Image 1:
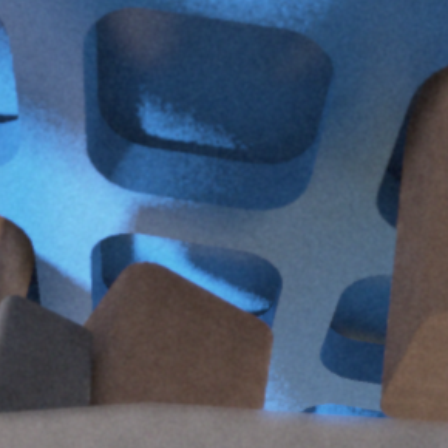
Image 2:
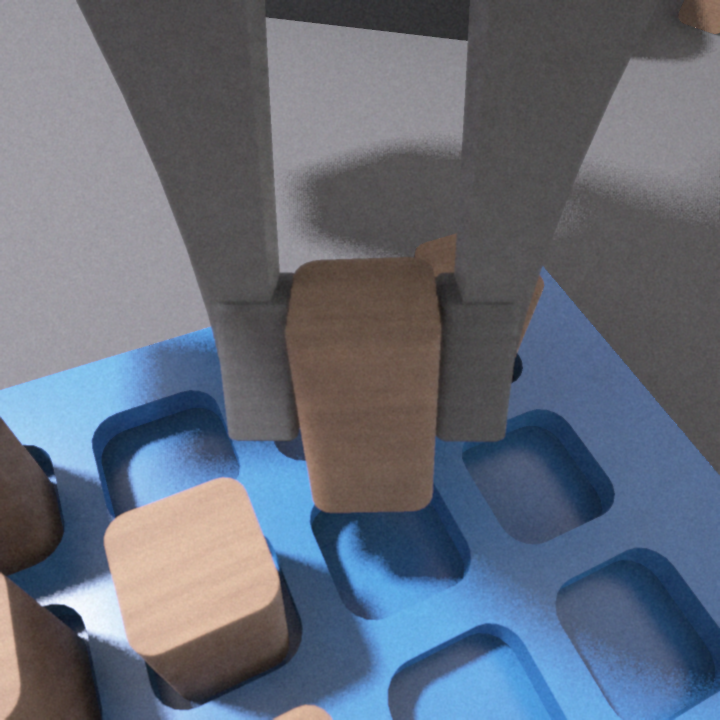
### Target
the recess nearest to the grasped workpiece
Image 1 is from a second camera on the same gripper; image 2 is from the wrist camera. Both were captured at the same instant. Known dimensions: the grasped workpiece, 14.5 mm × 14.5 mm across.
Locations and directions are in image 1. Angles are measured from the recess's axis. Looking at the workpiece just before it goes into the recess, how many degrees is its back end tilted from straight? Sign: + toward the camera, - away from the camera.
+12.0°
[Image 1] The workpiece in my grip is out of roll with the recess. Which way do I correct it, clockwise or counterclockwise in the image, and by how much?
Counterclockwise, by 25.3°.
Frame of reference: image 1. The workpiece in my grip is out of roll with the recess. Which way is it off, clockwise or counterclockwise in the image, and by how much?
Clockwise, by 25.3°.
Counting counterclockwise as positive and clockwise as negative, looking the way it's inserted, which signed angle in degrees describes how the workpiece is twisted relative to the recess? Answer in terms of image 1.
-25.3°
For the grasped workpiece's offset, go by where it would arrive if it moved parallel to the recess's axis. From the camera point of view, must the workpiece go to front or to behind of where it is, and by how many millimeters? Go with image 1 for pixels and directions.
To behind, 6.7 mm
